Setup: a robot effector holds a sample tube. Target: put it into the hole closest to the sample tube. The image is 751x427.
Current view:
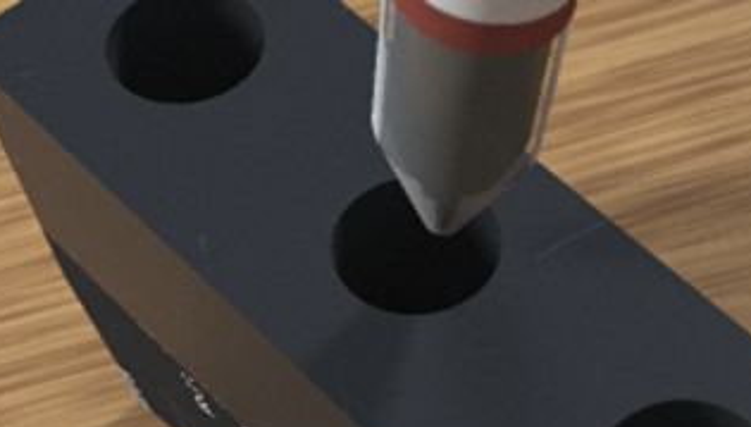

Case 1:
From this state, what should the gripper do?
Tilt the sample tube's back end 9° left and 2° away from the camera, pivoting on its tip. Move the sample tube 3.3 mm left. Then guide it straight in.
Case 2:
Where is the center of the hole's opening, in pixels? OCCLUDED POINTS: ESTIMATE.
(416, 244)
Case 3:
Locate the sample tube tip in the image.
(443, 218)
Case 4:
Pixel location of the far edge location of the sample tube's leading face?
(441, 202)
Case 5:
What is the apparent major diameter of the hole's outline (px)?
172
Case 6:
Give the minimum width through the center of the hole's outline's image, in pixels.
138
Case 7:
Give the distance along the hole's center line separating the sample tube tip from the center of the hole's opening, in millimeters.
4.6
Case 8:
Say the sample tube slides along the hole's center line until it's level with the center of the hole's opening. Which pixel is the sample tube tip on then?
(445, 244)
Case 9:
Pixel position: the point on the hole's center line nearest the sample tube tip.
(413, 218)
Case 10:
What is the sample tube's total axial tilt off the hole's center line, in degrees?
9
